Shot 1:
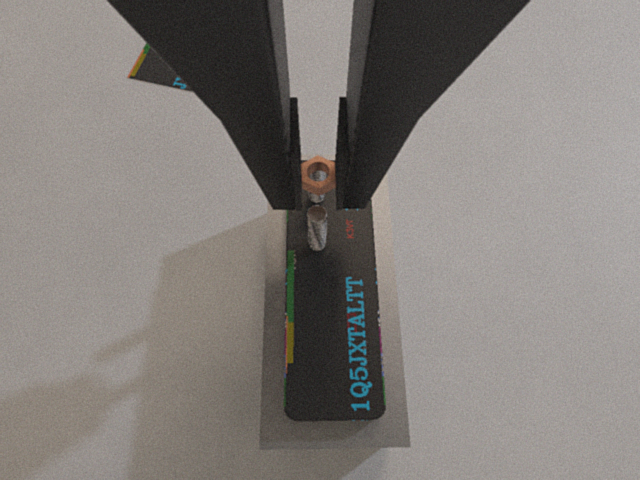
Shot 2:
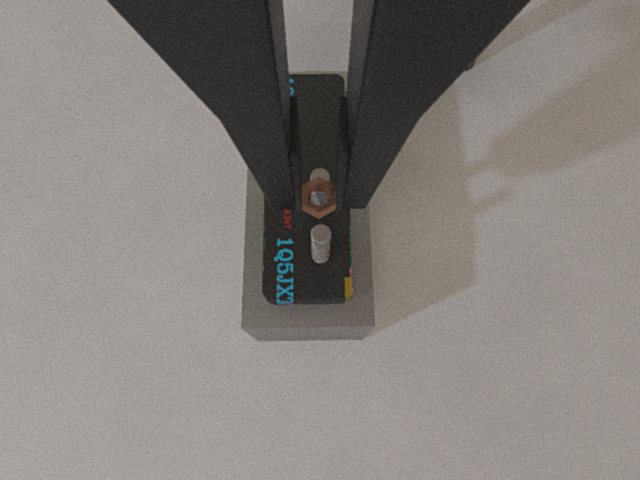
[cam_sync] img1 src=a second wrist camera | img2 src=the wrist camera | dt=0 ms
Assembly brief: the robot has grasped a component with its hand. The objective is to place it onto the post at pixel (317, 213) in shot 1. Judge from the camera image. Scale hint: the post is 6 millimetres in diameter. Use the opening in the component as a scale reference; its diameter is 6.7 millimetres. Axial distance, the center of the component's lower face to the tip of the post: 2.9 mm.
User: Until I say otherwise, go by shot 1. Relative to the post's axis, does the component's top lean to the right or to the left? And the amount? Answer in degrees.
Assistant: Left, 2 deg
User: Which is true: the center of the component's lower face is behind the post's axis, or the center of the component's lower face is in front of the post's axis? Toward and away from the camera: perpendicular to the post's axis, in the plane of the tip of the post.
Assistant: Behind
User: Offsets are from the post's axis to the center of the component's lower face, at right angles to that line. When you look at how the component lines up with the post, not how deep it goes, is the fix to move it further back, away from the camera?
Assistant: No
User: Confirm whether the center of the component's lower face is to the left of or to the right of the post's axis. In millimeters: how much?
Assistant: Right, 0.5 mm
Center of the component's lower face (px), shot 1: [318, 180]
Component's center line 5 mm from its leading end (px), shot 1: [318, 171]
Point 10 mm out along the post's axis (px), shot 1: [317, 197]
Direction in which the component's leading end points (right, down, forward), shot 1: [0.04, 0.39, 0.92]
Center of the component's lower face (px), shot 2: [318, 201]
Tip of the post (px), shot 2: [320, 176]
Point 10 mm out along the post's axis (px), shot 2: [320, 160]
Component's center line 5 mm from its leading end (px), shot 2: [319, 194]
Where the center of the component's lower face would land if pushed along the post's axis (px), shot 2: [318, 205]
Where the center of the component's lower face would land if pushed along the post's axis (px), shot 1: [318, 185]
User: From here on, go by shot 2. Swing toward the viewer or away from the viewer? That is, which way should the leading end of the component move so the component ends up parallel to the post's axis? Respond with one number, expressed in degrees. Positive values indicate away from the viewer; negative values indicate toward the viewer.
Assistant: 0
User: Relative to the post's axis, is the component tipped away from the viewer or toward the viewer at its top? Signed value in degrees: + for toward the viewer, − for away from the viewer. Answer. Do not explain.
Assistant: 0
